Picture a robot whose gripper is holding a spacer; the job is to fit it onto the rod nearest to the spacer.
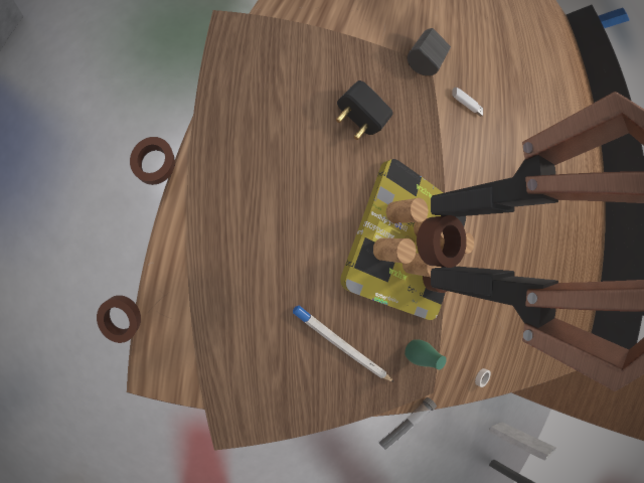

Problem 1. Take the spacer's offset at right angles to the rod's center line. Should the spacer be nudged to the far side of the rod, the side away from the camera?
Yes
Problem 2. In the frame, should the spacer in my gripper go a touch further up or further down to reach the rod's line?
down
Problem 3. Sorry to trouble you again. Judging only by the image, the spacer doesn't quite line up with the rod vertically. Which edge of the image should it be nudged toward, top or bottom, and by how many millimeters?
Bottom, 6.9 mm
